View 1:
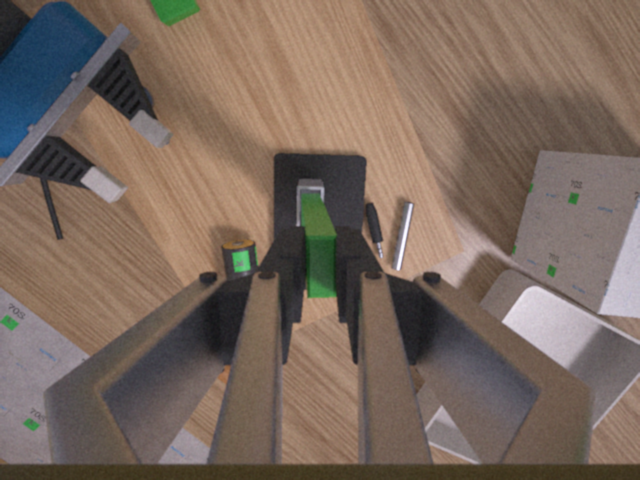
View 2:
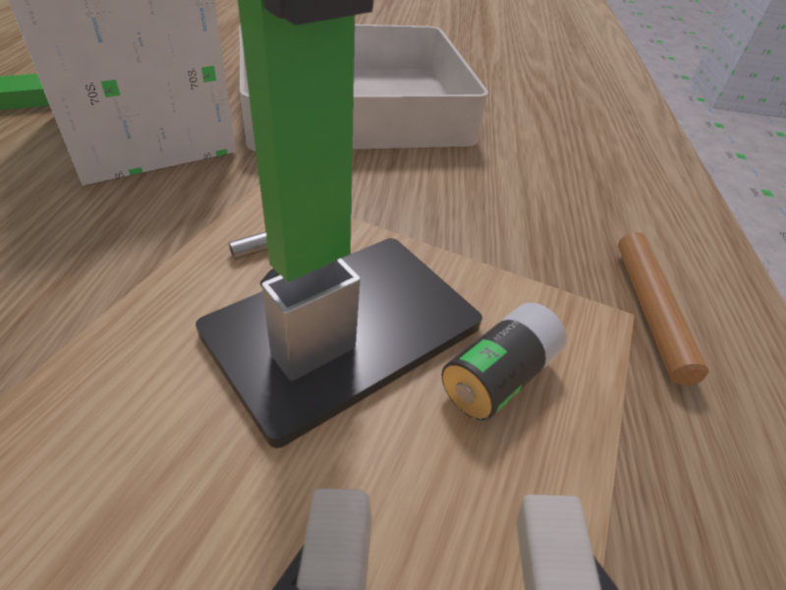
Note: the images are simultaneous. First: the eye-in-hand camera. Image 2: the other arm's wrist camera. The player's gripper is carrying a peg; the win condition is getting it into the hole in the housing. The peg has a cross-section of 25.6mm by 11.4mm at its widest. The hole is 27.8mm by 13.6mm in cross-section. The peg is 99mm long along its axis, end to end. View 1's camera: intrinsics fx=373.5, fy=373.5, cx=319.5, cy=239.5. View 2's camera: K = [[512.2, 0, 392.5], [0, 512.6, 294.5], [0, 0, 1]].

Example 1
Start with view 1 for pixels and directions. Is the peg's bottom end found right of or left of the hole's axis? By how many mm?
right, 0.2 mm
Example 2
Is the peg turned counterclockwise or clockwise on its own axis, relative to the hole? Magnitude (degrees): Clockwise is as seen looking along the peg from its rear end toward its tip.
counterclockwise, 2.0 degrees
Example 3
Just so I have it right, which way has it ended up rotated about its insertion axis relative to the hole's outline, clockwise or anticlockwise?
Anticlockwise
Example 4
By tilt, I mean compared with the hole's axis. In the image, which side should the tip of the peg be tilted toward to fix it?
Right
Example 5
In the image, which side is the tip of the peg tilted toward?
Left
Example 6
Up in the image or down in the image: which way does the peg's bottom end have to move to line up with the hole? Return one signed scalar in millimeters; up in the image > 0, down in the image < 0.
0.0
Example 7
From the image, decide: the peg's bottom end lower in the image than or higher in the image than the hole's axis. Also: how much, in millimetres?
0.0 mm
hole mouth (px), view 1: x=310, y=210
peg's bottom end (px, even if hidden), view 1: x=310, y=213
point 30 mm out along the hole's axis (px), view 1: x=310, y=220
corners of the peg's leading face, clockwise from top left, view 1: x=303, y=195, x=317, y=194, x=317, y=230, x=303, y=230
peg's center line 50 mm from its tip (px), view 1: x=314, y=234
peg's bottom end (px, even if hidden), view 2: x=311, y=261
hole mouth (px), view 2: x=311, y=280
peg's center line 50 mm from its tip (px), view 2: x=304, y=123
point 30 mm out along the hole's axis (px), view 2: x=309, y=212
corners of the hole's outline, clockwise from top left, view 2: x=267, y=284, x=334, y=256, x=354, y=277, x=287, y=307
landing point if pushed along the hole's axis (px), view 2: x=311, y=280
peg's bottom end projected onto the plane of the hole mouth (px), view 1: x=310, y=210
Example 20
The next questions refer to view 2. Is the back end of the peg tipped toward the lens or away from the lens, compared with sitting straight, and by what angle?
Away from the lens, 2.1°
